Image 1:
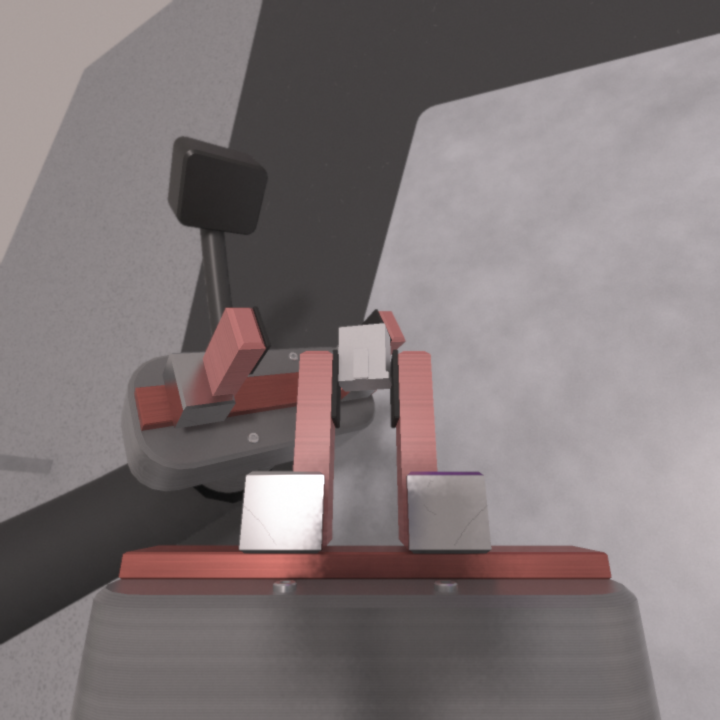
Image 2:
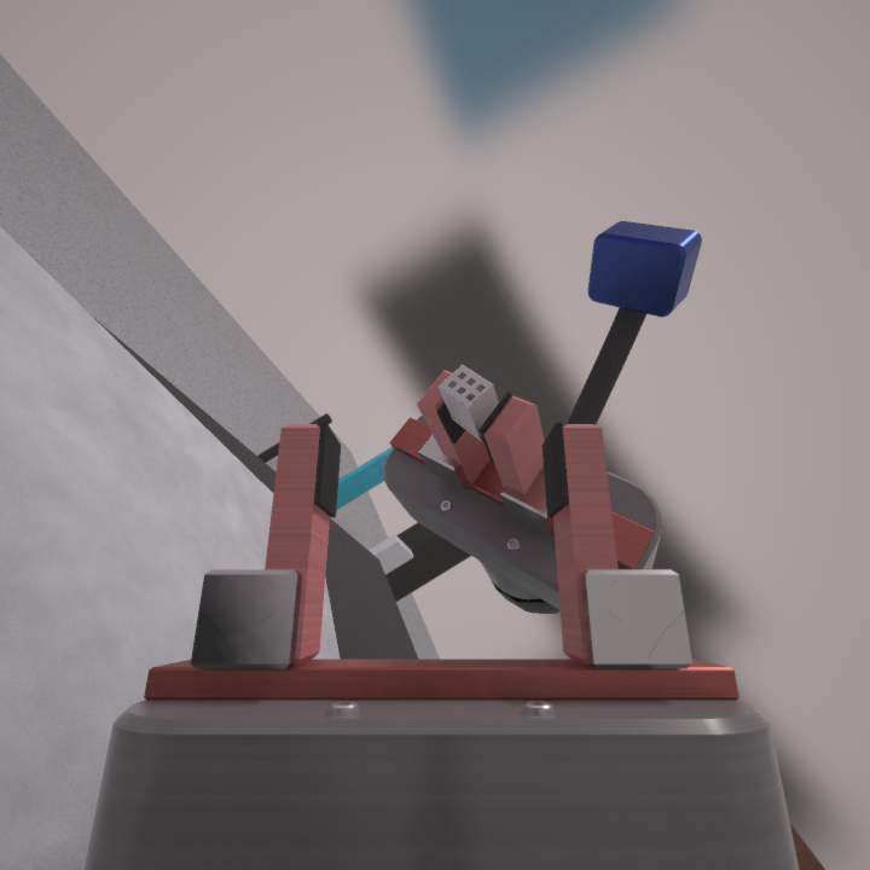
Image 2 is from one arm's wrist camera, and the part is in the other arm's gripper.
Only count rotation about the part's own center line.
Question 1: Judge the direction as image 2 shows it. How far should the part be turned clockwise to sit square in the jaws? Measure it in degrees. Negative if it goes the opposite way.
-12

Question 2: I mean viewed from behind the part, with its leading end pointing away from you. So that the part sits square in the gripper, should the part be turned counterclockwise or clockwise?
Clockwise

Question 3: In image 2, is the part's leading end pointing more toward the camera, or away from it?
Toward
